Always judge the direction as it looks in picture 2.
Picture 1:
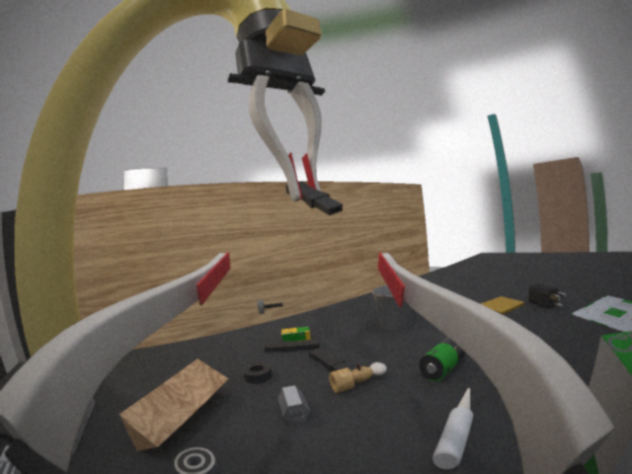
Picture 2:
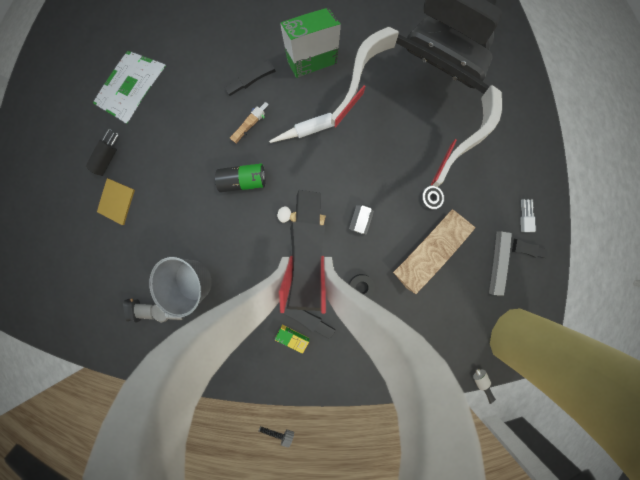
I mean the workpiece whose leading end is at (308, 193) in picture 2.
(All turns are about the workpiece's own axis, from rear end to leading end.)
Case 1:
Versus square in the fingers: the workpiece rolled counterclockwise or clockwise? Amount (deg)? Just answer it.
Clockwise, 15 deg
